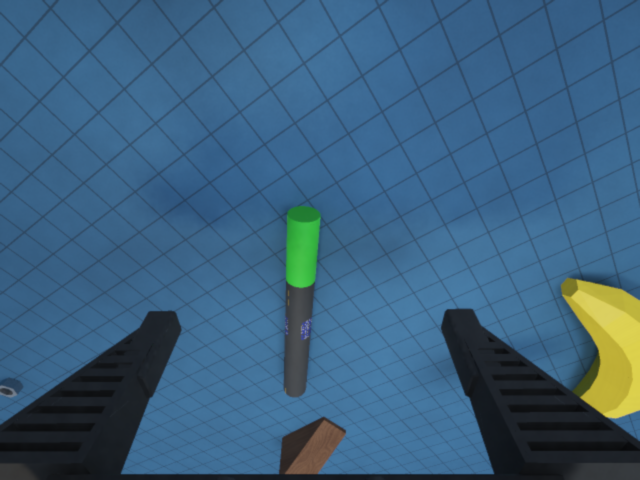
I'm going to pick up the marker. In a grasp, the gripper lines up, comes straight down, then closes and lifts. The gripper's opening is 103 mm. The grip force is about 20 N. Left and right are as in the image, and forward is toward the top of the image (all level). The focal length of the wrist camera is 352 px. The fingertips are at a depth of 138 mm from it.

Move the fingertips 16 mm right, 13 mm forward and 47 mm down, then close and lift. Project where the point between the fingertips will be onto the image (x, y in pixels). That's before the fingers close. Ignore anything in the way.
(345, 228)

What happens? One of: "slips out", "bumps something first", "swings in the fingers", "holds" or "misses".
slips out
